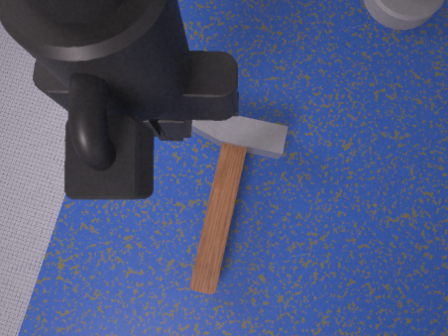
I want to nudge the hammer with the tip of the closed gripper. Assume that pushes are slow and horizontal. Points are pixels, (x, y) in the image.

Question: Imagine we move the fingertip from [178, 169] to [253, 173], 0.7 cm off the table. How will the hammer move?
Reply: It slides, and turns counterclockwise by about 50° (seen from above).

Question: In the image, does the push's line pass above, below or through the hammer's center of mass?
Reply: Below it

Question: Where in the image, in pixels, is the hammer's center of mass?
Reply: [239, 141]
